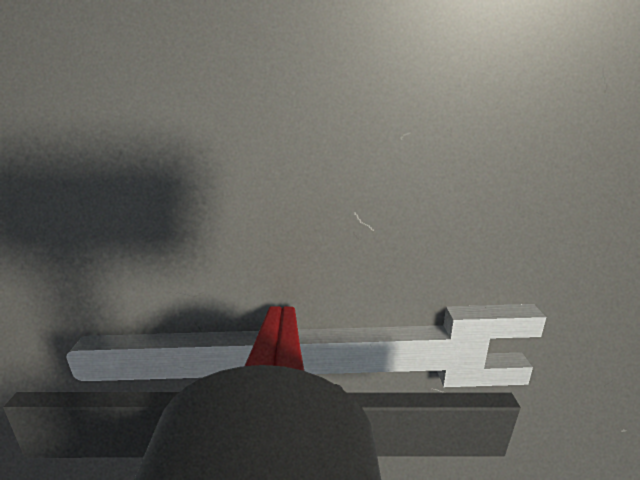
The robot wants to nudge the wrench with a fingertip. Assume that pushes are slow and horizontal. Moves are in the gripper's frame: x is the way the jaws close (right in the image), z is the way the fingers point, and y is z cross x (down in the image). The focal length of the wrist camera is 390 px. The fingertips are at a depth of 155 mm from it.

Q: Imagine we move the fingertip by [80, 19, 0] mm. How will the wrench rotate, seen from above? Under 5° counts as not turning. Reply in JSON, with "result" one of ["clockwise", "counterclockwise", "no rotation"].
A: {"result": "clockwise"}

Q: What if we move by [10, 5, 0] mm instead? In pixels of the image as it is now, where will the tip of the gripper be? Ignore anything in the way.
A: [306, 322]

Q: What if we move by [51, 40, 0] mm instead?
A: [399, 386]
